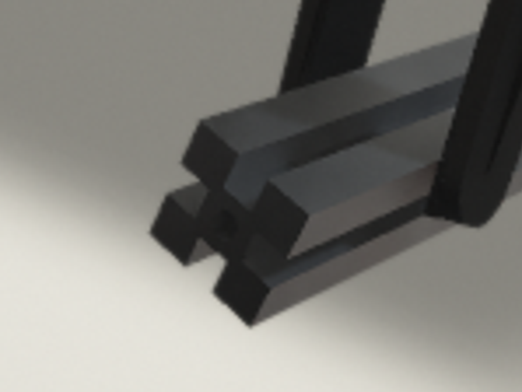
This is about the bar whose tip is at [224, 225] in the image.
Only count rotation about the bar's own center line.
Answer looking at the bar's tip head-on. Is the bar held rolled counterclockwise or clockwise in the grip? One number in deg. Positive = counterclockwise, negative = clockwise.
-22
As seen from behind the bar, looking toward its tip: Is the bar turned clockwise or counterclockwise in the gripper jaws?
Counterclockwise
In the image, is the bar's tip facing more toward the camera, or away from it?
Toward
